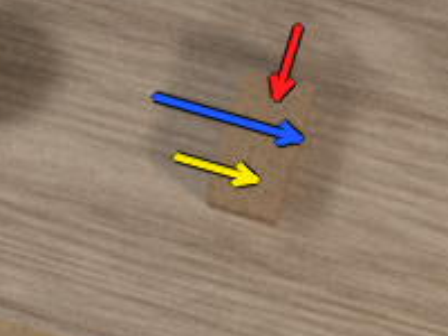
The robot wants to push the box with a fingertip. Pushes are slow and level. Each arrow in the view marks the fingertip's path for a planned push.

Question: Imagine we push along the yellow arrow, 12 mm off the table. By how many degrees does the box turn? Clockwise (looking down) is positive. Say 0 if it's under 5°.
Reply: -34
